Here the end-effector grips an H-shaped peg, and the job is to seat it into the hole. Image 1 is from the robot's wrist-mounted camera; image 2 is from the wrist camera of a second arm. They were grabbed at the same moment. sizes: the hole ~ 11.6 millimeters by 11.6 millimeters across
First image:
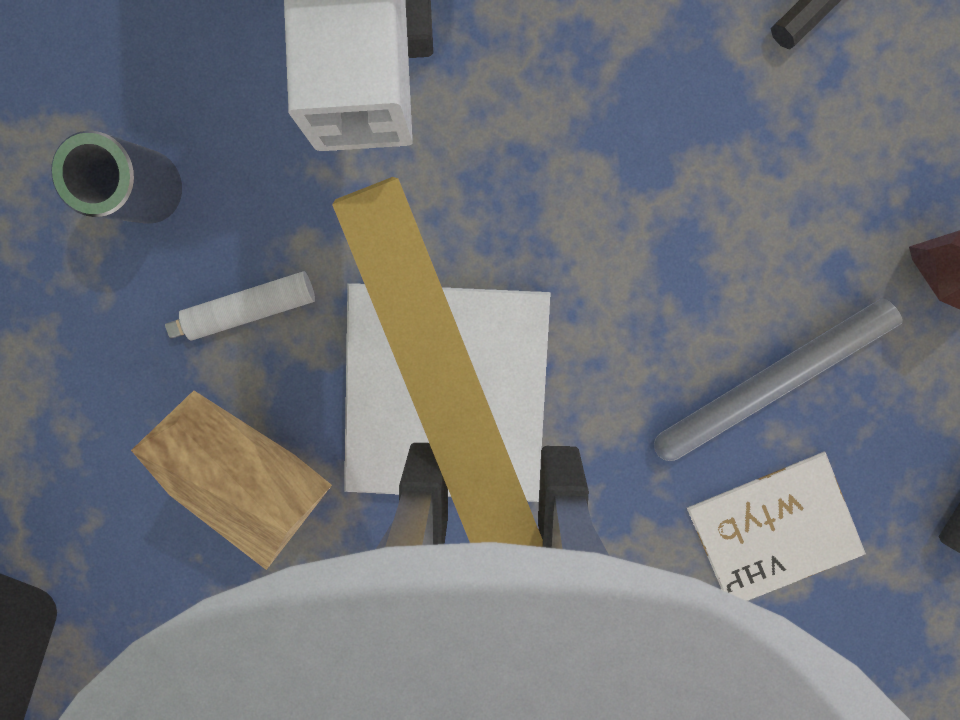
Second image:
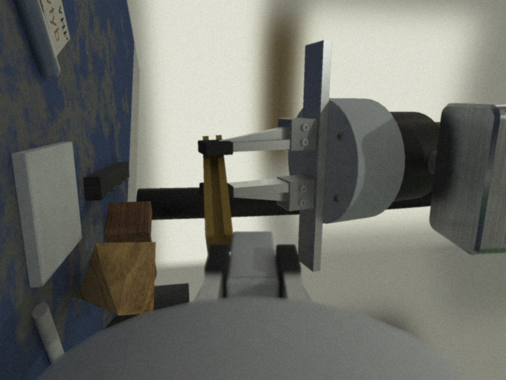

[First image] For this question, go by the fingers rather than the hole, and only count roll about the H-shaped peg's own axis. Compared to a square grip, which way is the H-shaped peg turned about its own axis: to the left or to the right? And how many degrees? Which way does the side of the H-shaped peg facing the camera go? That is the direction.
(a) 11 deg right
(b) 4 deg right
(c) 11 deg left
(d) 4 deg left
b
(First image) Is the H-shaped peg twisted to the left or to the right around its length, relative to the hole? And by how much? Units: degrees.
2 deg right
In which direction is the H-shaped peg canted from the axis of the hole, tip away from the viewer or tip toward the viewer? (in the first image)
Toward
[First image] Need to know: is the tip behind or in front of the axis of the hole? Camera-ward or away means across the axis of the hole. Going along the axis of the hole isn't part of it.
Behind
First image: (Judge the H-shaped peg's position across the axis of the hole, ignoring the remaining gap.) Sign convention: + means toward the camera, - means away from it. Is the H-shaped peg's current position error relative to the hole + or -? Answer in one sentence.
The error is -.
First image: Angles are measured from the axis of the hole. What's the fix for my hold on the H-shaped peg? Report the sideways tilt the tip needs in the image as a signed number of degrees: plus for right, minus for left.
19°
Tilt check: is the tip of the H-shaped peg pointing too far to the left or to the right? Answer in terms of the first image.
left
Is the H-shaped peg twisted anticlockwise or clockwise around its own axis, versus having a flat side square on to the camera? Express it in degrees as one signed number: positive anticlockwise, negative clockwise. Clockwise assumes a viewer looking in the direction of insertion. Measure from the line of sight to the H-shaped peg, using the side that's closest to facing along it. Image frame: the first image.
3
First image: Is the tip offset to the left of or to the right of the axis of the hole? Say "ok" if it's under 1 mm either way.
Right
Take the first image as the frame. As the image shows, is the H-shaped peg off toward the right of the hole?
Yes
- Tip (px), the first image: [368, 193]
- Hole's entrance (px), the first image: [354, 129]
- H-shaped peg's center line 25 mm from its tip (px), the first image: [425, 335]
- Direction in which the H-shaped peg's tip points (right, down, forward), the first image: [-0.37, -0.93, -0.07]
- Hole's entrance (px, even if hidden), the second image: [252, 249]
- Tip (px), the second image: [220, 244]
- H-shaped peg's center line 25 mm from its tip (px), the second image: [217, 205]
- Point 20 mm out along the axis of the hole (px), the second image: [252, 227]
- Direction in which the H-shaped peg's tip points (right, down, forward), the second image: [0.13, 0.59, -0.80]
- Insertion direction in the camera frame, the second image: [0.00, 0.31, -0.95]
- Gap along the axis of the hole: 5.4 mm
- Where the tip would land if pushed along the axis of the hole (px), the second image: [218, 251]
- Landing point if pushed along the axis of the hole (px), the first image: [366, 161]
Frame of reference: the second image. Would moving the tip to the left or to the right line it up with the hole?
Right
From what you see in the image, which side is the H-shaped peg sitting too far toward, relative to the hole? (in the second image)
The left
